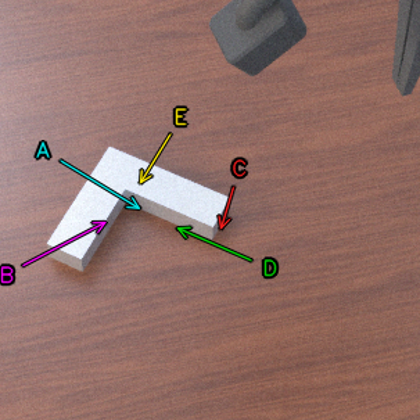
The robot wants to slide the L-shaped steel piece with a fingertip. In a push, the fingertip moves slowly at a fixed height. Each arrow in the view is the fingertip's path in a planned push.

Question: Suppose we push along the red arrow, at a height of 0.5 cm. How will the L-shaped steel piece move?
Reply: It slides, and turns clockwise by about 15° (seen from above).
